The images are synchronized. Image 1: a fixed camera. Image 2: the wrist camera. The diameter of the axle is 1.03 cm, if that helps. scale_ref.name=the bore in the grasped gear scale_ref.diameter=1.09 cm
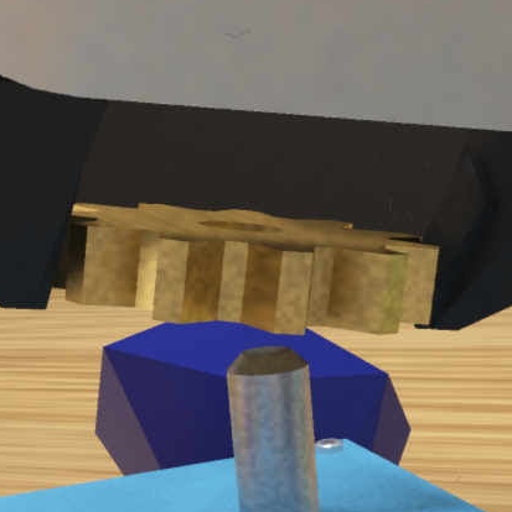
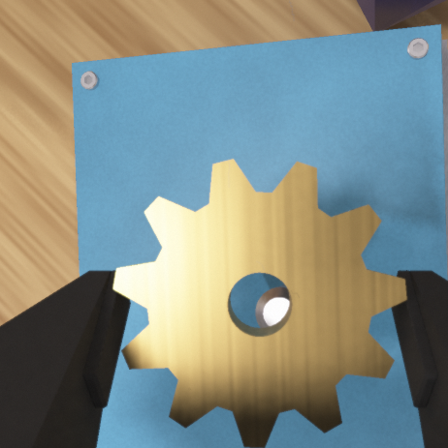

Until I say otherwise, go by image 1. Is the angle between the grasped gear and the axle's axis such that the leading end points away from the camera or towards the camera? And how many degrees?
1.0 deg towards
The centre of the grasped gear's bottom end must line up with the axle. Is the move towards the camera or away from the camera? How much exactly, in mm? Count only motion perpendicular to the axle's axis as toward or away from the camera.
3 mm towards
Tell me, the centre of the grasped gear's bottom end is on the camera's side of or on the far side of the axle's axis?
far side
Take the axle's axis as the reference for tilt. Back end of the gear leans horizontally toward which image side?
Right
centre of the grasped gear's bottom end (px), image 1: (233, 299)
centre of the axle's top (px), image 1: (265, 351)
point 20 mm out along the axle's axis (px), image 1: (252, 192)
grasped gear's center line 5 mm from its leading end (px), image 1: (237, 260)
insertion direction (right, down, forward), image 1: [0.11, 0.97, 0.23]
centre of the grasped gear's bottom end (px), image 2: (259, 298)
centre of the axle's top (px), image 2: (279, 314)
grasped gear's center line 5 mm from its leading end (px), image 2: (259, 301)
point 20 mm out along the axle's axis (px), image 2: (260, 326)
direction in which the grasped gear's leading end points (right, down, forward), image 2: [0.00, -0.06, 1.00]
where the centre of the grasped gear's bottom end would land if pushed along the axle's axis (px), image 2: (266, 296)
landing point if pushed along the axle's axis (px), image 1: (238, 349)
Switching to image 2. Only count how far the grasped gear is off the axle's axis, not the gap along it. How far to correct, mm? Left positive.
-3 mm
